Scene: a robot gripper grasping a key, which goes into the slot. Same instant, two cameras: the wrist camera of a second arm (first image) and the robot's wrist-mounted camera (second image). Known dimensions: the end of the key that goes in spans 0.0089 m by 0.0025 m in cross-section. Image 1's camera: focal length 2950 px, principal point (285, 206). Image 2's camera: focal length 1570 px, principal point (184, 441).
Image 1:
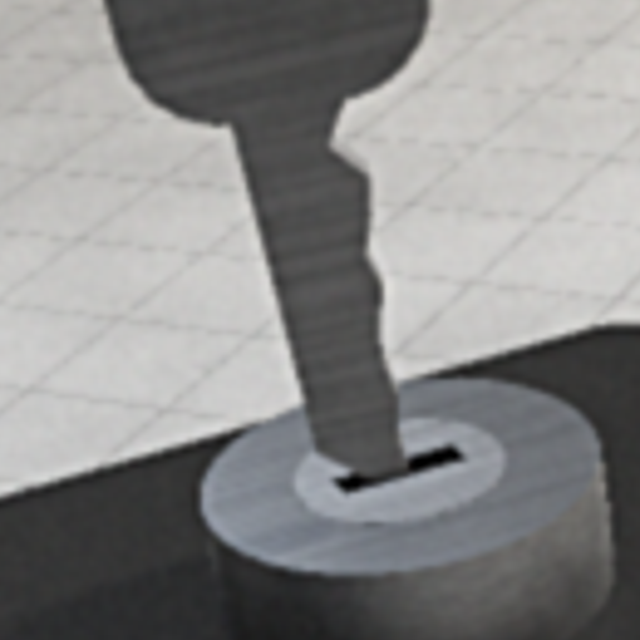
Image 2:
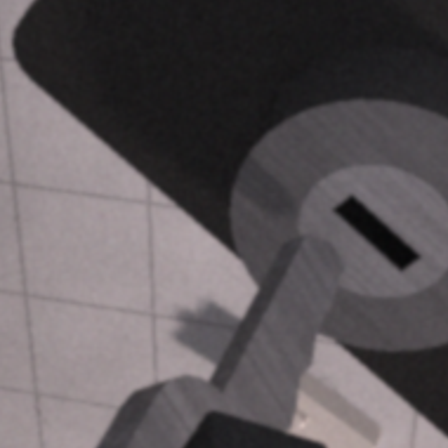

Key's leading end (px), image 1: (388, 467)
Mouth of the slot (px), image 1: (399, 469)
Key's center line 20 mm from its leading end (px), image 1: (323, 208)
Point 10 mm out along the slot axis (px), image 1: (380, 341)
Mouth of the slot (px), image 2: (377, 233)
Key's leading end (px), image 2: (327, 259)
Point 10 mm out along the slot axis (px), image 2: (357, 298)
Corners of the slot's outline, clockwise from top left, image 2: (331, 209), (352, 193), (422, 256), (401, 271)
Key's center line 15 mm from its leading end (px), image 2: (281, 352)
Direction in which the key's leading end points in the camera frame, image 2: [0.33, -0.62, 0.71]
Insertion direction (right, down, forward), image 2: [0.26, -0.67, 0.70]
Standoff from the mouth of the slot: 3 mm
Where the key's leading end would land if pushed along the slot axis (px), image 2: (333, 242)
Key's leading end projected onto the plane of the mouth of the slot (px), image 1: (393, 501)
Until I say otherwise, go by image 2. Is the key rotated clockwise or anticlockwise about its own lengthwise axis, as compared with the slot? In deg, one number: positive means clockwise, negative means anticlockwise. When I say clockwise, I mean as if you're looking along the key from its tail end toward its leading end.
17
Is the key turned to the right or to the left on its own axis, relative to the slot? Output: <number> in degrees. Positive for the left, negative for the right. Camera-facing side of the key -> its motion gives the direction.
-17
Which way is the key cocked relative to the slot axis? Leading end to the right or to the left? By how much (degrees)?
Right, 5°
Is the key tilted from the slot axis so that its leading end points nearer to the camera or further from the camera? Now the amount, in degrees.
Further, 2°
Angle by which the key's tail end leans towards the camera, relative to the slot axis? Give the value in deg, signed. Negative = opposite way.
2
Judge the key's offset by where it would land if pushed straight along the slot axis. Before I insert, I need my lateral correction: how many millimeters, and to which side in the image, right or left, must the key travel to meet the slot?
4 mm, right
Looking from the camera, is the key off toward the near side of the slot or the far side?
Far side
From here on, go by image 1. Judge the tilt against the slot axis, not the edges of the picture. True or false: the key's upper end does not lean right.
true
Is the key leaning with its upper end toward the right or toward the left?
Its upper end is leaning toward the left.
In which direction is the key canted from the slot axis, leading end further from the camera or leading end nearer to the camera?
Further
